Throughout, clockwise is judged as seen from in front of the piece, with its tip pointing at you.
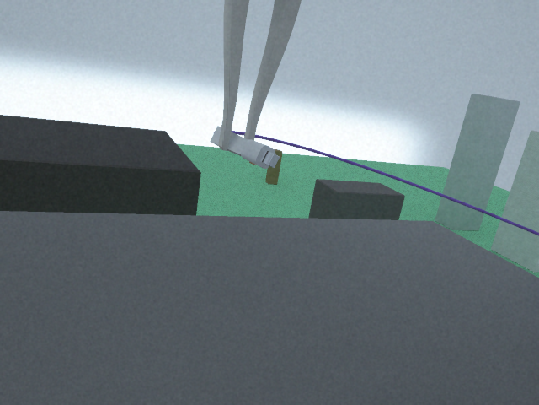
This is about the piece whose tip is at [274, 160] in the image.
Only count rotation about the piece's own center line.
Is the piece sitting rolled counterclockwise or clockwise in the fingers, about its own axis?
clockwise
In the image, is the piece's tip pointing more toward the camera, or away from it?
toward
